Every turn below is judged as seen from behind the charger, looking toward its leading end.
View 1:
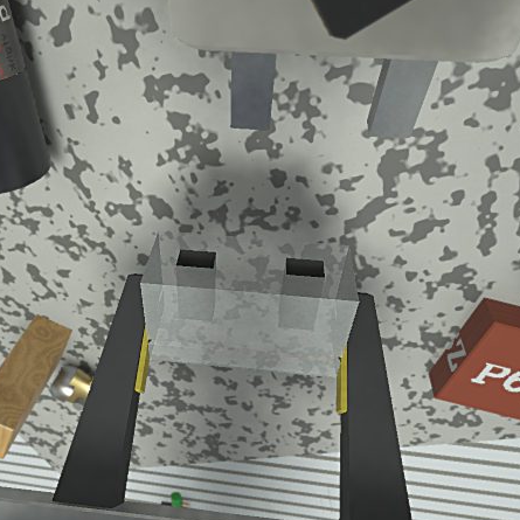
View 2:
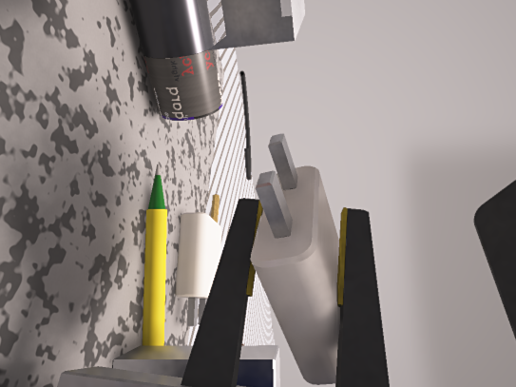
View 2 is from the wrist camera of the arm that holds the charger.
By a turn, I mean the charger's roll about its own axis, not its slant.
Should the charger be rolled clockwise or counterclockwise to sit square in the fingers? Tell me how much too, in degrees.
0°
